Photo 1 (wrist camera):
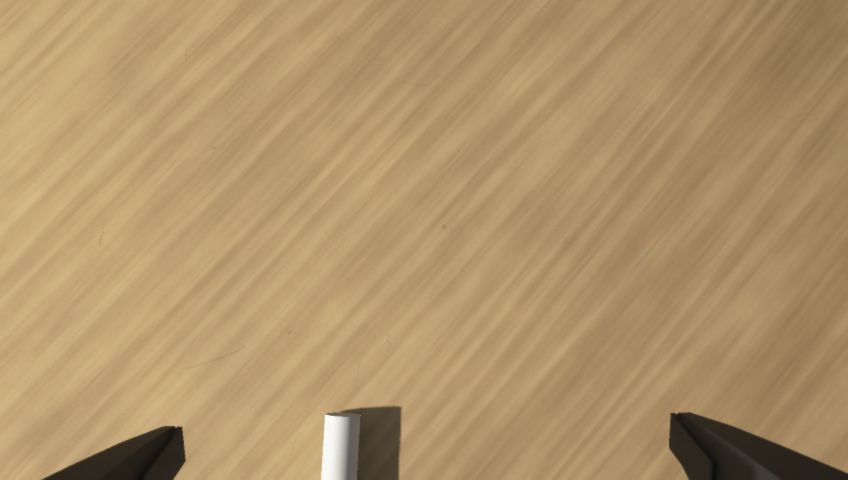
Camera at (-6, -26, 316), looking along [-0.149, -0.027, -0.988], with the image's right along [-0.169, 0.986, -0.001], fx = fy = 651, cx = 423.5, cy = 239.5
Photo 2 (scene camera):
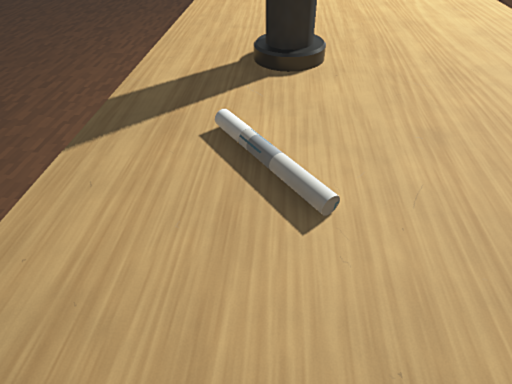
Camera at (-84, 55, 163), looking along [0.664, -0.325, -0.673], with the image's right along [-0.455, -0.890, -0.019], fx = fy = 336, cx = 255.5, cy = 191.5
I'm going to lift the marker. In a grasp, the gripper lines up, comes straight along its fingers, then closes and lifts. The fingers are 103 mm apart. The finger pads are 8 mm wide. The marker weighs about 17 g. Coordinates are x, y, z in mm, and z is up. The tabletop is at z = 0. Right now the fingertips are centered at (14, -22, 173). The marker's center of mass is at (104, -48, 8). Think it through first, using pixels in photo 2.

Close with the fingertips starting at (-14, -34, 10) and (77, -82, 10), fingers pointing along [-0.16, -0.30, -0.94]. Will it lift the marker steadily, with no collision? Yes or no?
Open fingertips: (352, 274) and (324, 157)
Their height above the table: 10 mm
Way in: clear.
The fingers overlap it by 8 mm from their tips.
They meet a corner or a slope.
That's too steep for friction to hold.
Answer: No
